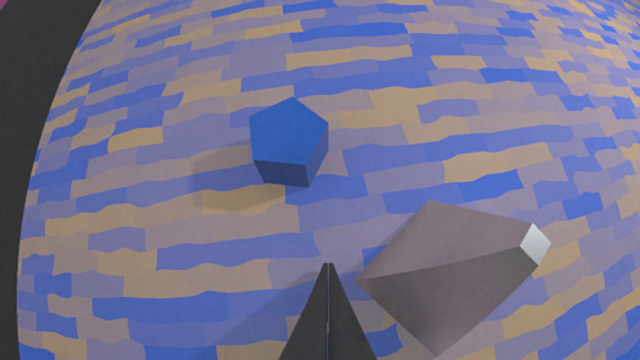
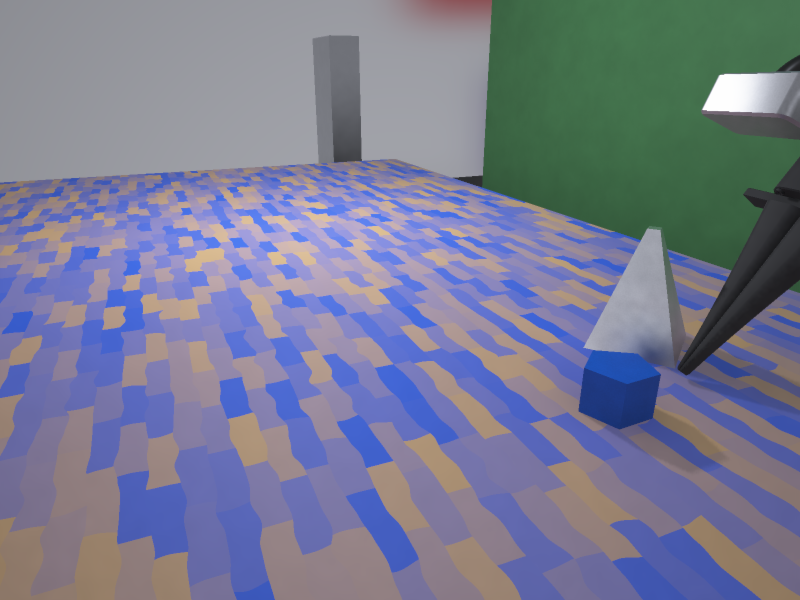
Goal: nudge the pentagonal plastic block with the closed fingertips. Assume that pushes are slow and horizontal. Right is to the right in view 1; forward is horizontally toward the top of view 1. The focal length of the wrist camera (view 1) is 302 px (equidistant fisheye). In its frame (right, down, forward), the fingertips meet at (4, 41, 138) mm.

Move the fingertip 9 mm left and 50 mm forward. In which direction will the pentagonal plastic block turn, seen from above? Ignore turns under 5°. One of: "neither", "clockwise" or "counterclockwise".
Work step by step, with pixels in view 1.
The push goes from (328, 267) to (309, 170).
In view 1, it goes mostly up.
The center of mass is at (288, 144). Projected to the push's height, it's at (290, 153).
The push's line passes right of the center of mass.
Pushing up, right of the center of mass, turns it counterclockwise.
Answer: counterclockwise
